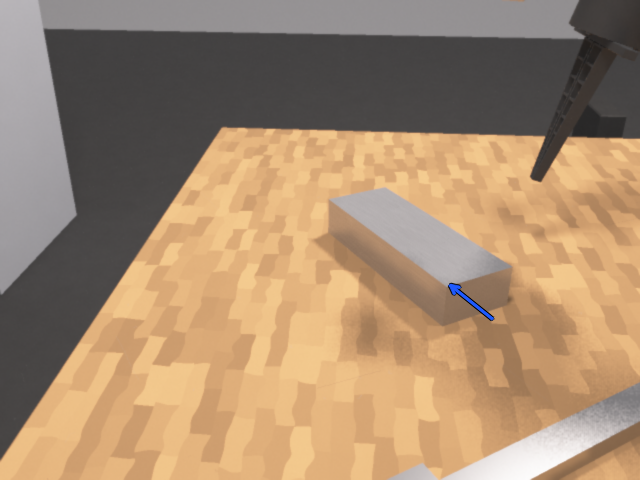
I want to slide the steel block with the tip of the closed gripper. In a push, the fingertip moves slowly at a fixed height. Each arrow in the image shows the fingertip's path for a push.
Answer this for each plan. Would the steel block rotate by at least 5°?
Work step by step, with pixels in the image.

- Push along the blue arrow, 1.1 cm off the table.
Center of mass: (410, 247)
Path: (492, 318) to (450, 285)
The line of the push goes through the center of mass.
That leaves almost no lever to turn it.
Answer: No
